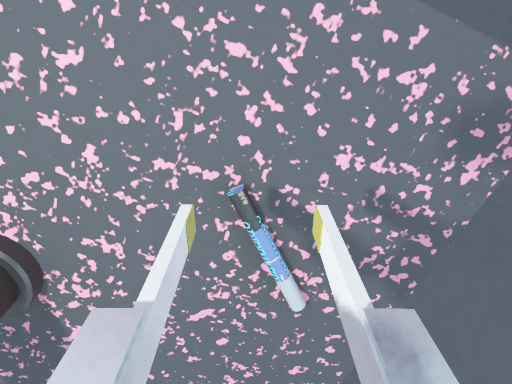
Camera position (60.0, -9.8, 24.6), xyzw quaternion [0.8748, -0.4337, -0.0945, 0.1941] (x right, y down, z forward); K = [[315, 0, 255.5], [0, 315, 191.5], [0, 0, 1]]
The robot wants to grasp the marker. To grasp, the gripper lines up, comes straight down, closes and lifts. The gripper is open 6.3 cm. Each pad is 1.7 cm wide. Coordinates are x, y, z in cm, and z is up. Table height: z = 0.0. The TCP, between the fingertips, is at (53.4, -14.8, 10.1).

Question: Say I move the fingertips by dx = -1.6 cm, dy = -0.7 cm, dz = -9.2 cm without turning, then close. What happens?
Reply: A finger catches its edge, and pushes it aside.

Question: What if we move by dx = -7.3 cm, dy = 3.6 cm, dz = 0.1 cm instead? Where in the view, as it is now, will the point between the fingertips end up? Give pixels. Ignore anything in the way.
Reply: (128, 274)

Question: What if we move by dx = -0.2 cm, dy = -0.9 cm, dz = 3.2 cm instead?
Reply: (267, 266)

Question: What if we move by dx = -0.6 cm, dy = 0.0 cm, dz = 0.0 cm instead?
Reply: (247, 226)

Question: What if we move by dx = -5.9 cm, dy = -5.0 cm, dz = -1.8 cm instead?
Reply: (260, 302)
